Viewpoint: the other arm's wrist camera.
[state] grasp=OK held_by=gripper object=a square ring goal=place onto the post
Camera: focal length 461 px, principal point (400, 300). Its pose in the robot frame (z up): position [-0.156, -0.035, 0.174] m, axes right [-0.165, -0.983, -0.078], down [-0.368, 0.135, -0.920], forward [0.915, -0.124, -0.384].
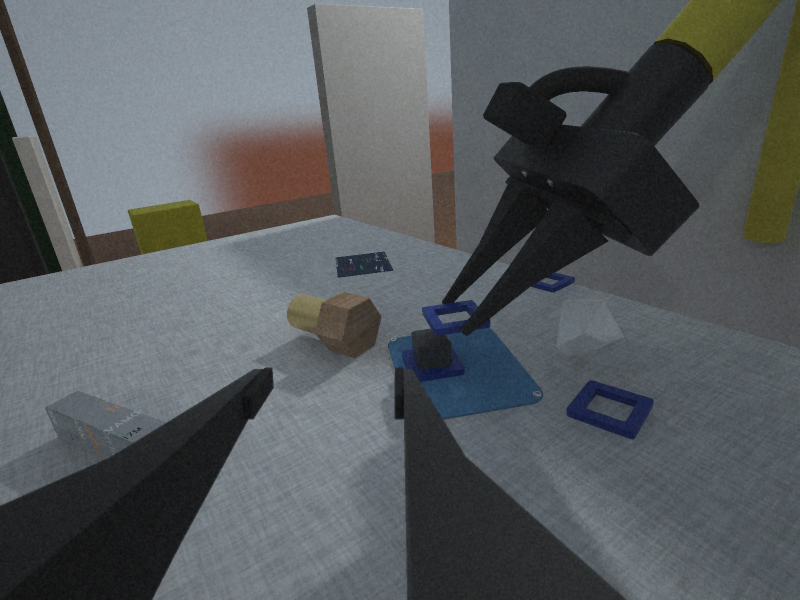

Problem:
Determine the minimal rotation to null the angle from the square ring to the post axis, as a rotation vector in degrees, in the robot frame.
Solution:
[0, 0, 0]
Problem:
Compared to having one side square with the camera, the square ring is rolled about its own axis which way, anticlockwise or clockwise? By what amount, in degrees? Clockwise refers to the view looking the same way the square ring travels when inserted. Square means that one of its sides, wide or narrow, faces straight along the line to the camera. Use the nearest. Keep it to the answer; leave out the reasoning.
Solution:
16.4° anticlockwise
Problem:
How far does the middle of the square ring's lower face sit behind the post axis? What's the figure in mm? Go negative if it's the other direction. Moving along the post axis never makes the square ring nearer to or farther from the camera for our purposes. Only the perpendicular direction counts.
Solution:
0
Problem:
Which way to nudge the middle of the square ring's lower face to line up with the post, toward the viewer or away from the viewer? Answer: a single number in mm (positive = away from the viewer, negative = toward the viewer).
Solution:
0
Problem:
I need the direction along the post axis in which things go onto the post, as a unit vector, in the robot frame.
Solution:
[0.00, 0.00, -1.00]
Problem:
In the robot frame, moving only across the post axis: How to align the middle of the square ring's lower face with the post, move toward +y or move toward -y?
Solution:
+y
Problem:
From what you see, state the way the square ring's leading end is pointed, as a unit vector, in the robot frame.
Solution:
[0.00, 0.00, -1.00]
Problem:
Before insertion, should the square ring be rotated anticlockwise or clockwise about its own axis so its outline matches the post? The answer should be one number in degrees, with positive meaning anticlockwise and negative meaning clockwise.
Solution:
-1.4
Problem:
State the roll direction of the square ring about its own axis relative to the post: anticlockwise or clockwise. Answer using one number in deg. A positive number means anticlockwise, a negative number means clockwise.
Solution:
+1.4
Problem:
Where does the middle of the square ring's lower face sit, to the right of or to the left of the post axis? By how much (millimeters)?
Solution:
17 mm right
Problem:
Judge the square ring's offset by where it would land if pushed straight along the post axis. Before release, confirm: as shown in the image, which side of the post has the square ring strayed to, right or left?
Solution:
Right
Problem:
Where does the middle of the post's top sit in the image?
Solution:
(430, 334)
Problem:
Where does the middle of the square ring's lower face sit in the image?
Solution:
(455, 320)
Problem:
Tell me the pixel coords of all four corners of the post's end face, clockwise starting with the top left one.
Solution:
(414, 331), (440, 327), (447, 339), (419, 343)
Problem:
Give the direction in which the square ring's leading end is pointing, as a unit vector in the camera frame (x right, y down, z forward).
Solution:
[0.08, 0.92, 0.38]
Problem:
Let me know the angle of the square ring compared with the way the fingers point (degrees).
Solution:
44.7
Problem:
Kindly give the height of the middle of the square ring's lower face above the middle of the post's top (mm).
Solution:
10
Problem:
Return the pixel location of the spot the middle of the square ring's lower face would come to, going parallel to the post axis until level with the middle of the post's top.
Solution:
(455, 334)
